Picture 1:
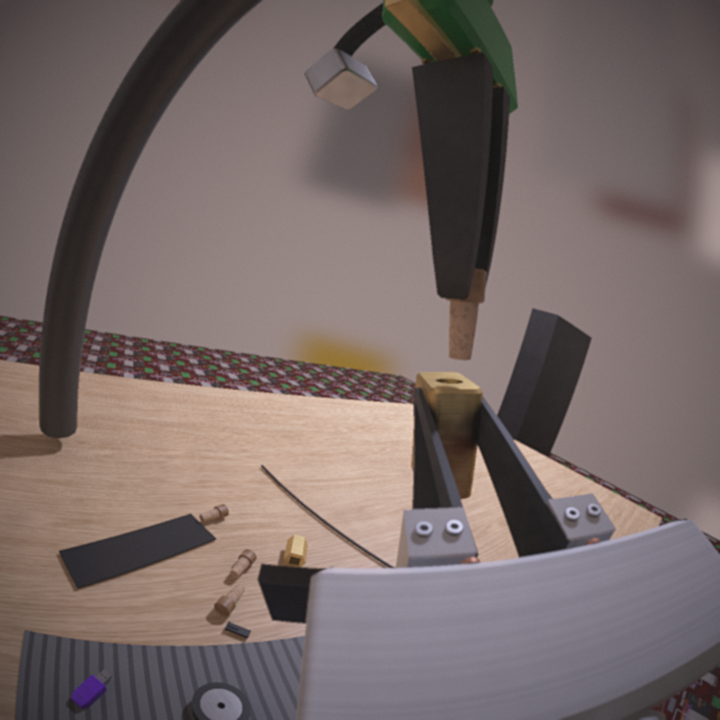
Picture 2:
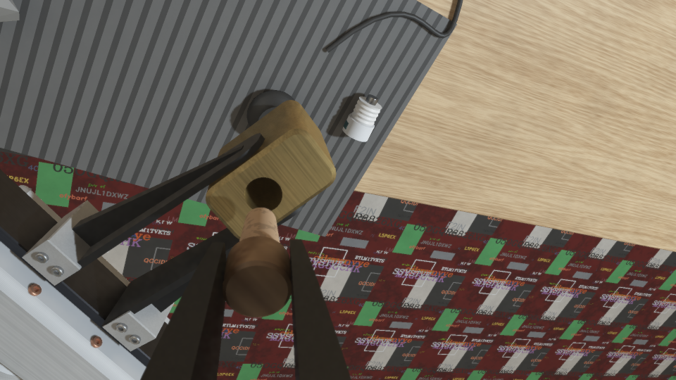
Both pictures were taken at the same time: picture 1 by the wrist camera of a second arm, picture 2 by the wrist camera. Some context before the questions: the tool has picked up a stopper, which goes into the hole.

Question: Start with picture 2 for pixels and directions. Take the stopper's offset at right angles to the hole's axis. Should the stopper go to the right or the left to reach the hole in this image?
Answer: The right

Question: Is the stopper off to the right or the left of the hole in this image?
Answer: The left

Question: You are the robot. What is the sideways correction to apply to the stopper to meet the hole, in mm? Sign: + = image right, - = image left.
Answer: +0.8 mm

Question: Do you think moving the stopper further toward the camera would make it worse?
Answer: No

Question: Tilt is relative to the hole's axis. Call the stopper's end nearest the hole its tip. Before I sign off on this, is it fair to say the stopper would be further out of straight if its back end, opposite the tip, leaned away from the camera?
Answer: Yes

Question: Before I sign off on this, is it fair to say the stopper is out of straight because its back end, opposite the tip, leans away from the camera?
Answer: Yes

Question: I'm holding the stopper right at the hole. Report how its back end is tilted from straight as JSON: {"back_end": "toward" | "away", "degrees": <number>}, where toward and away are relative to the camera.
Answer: {"back_end": "away", "degrees": 3}
